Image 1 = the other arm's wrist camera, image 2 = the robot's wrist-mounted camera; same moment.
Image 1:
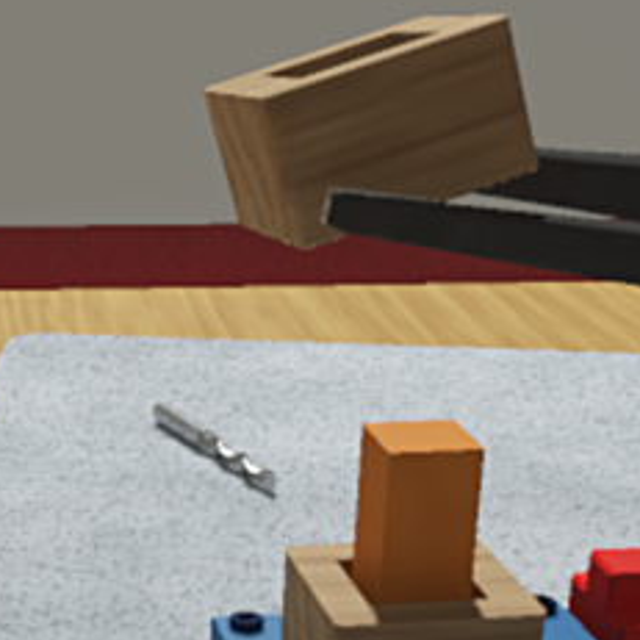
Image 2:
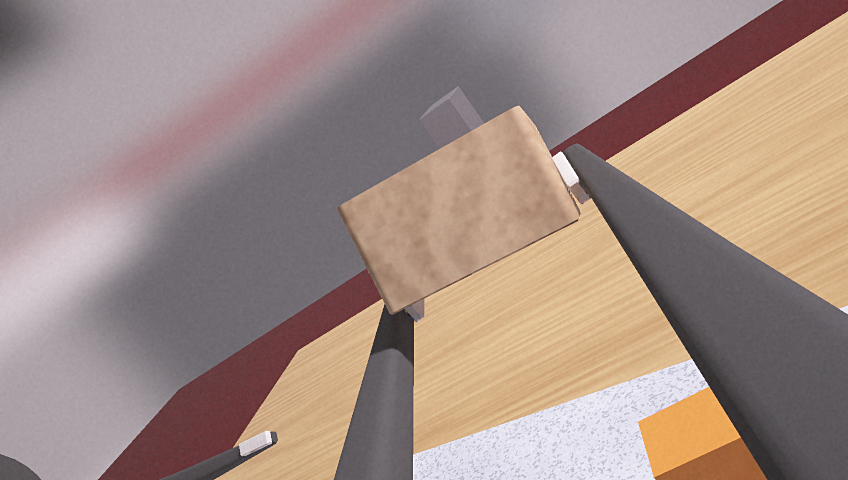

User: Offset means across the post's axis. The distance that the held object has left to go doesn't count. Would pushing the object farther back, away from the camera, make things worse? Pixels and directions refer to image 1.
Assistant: No
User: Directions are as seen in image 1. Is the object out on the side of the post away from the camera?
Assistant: No
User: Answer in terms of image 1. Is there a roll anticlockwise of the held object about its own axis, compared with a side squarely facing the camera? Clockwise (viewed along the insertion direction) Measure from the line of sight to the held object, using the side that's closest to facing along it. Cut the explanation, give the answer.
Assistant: yes
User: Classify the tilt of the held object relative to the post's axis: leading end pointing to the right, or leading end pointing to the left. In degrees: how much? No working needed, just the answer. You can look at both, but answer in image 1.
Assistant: right, 17 degrees
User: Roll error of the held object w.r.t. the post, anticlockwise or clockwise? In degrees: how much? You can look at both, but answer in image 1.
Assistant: anticlockwise, 3 degrees
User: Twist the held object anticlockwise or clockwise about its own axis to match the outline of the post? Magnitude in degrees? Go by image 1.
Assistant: clockwise, 3 degrees
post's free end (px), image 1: (422, 435)
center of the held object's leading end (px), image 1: (381, 198)
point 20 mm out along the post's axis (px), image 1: (432, 313)
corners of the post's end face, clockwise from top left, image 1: (361, 422), (453, 419), (485, 448), (389, 452)
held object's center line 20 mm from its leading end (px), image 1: (348, 60)
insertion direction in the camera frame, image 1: [-0.01, 0.90, 0.43]
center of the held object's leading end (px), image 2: (495, 259)
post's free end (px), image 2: (685, 428)
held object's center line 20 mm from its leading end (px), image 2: (446, 166)
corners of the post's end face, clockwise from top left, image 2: (637, 421), (715, 383), (742, 436), (653, 477)
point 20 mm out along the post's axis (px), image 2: (626, 343)
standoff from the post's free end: 40.7 mm
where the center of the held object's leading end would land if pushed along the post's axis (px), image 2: (609, 416)
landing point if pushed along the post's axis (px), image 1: (363, 464)
